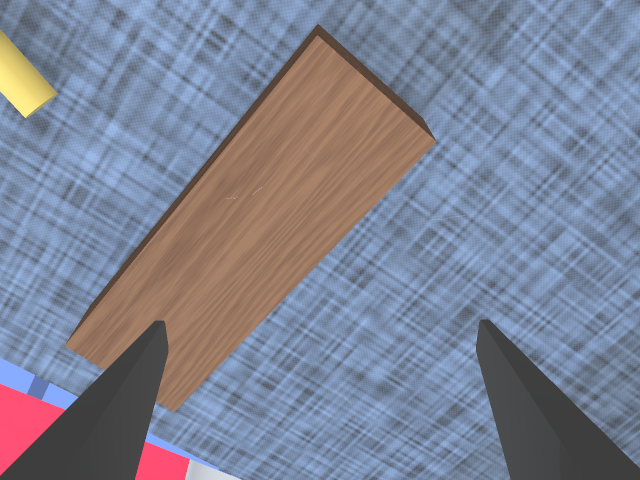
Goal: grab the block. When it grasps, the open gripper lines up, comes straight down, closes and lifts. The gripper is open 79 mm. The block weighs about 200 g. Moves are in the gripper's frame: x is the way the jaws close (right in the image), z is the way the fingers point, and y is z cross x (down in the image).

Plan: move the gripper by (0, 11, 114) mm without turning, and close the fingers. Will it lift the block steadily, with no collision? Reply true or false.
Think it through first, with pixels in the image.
Open fingertips: (230, 203) and (412, 202)
Their height above the table: 11 mm
Way in: a finger hits the block at (223, 233).
Answer: false

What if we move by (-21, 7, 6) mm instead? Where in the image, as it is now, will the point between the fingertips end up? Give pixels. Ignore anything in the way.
(243, 342)

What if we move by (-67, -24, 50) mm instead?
(106, 178)
